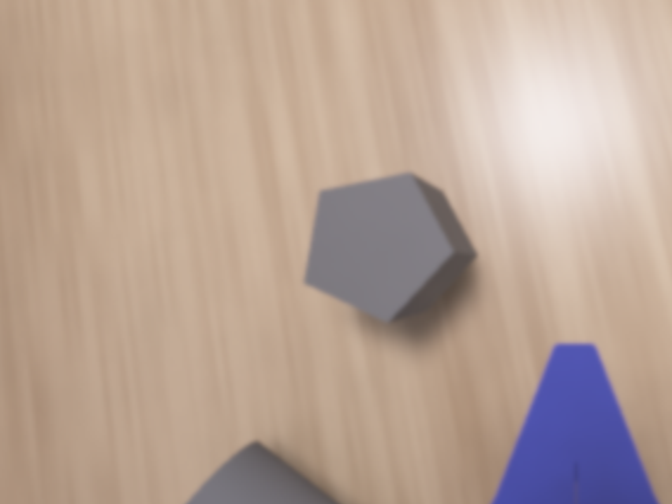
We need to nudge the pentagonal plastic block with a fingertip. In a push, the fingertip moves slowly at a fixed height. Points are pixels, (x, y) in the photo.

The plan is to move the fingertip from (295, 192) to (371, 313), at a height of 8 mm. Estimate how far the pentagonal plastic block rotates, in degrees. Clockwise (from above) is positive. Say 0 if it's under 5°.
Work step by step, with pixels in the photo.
In the photo, it goes mostly down.
The center of mass is at (397, 246). Projected to the push's height, it's at (409, 247).
The push's line passes left of the center of mass.
Pushing down, left of the center of mass, turns it counterclockwise.
Answer: -30
